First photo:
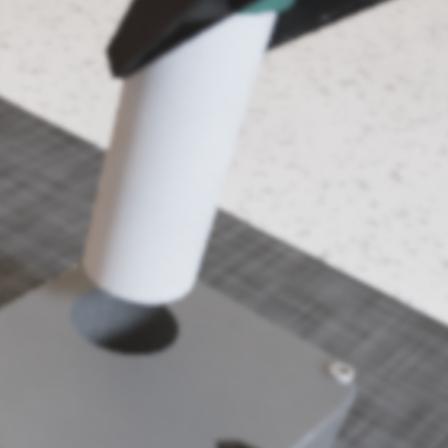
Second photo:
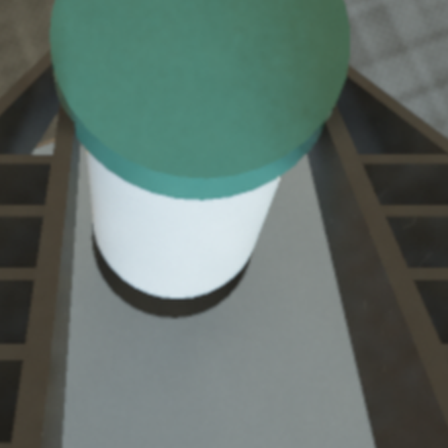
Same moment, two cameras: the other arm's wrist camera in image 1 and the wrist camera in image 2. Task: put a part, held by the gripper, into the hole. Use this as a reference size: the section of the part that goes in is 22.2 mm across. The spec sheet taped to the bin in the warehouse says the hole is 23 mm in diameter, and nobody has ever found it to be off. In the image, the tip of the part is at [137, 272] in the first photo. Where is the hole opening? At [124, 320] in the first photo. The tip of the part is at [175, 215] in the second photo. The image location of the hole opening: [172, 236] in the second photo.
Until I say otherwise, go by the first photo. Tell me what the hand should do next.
It's lined up and straight, so push it straight in.
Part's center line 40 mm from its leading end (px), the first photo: [185, 86]
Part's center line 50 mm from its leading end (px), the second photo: [192, 91]
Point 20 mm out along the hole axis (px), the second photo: [177, 200]
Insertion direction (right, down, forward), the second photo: [0.00, 0.38, 0.92]
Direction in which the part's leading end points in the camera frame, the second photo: [0.00, 0.38, 0.92]
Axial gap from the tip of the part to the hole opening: 12.3 mm
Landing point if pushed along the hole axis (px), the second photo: [172, 236]
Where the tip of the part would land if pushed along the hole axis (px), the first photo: [124, 320]
